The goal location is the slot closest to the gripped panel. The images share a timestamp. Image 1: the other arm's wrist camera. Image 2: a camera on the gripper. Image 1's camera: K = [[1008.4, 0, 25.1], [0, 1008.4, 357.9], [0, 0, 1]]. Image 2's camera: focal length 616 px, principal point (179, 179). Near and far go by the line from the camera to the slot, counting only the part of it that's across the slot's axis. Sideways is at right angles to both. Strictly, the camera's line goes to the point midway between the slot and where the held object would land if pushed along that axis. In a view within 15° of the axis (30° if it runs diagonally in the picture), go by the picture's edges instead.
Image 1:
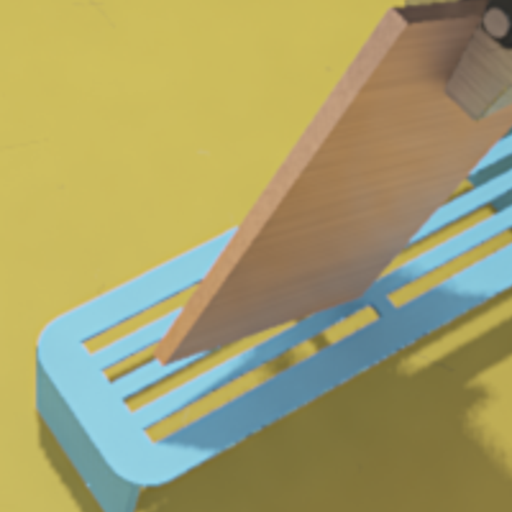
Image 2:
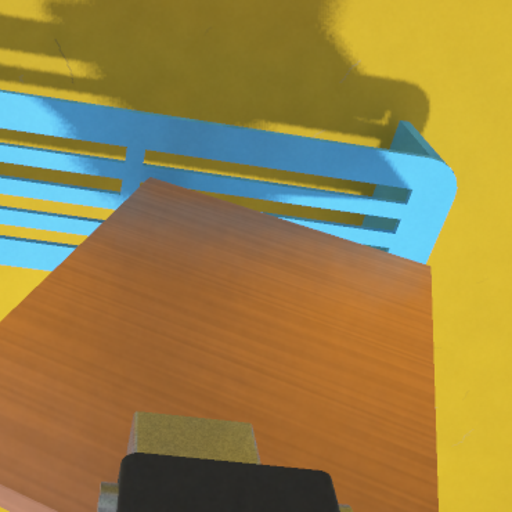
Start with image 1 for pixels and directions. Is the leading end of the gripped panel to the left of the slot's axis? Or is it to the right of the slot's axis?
Right
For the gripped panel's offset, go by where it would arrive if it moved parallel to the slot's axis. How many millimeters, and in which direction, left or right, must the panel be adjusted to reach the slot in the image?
2.8 mm, left
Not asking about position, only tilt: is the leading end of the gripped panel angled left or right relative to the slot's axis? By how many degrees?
13° left
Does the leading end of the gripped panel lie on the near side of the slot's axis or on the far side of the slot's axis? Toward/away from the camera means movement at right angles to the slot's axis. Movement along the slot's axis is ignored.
Near side
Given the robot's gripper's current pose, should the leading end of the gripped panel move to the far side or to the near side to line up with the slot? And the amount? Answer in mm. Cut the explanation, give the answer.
1.5 mm to the far side
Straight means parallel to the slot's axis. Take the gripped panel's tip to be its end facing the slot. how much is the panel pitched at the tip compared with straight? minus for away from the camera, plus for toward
+17°
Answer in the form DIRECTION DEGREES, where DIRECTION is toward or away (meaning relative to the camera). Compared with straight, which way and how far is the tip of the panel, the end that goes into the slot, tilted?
toward 17
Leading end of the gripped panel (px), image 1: (263, 323)
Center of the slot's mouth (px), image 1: (243, 342)
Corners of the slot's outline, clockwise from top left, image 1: (120, 398), (348, 276), (359, 289), (131, 413)
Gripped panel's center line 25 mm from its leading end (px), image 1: (320, 252)
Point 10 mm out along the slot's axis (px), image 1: (251, 321)
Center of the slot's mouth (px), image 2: (271, 208)
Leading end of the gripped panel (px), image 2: (280, 225)
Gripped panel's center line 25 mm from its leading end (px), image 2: (256, 279)
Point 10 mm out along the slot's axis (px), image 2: (276, 229)
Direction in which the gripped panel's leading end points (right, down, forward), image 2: [0.34, -0.37, 0.86]
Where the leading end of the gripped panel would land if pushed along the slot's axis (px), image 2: (272, 198)
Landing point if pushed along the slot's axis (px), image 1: (252, 351)
